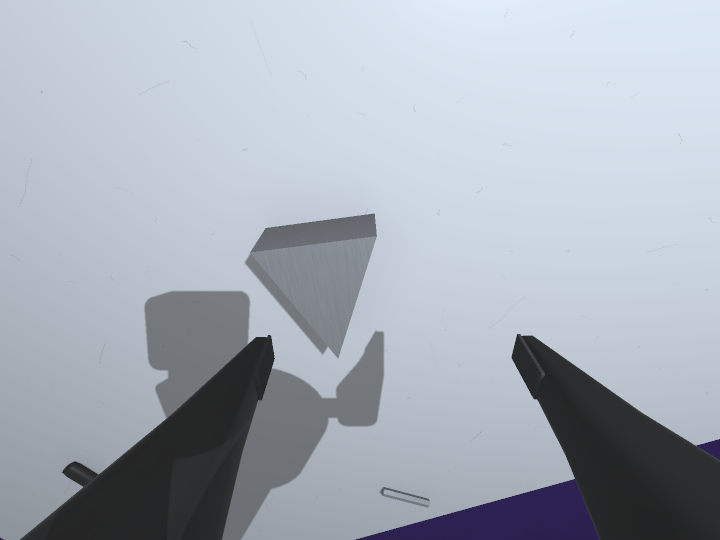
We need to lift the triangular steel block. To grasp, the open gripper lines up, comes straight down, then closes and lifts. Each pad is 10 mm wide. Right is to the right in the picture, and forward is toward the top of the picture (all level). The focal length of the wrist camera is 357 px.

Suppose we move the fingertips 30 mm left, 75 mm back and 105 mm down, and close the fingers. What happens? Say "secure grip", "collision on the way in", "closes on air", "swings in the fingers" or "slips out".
slips out
